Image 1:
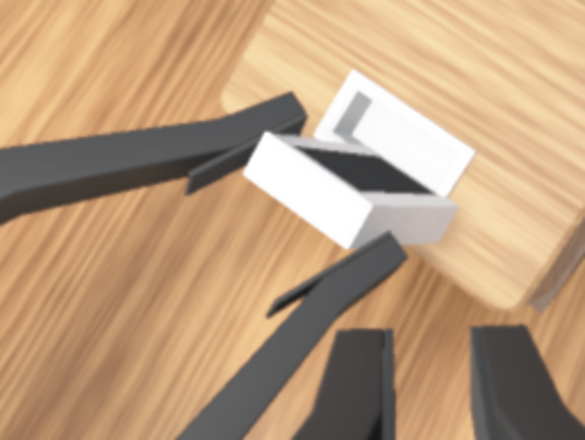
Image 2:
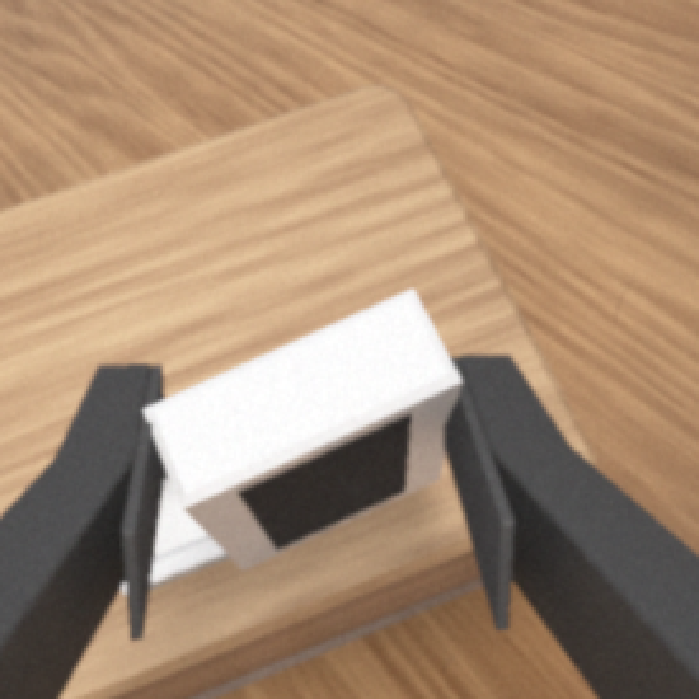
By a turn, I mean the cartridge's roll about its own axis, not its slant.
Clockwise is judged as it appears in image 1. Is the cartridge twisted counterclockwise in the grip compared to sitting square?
Yes

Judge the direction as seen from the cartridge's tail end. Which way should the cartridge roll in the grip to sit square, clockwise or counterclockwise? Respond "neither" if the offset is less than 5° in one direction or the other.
Clockwise

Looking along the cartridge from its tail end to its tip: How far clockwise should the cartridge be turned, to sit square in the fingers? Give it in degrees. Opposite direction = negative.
22

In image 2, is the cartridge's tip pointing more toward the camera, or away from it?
Away
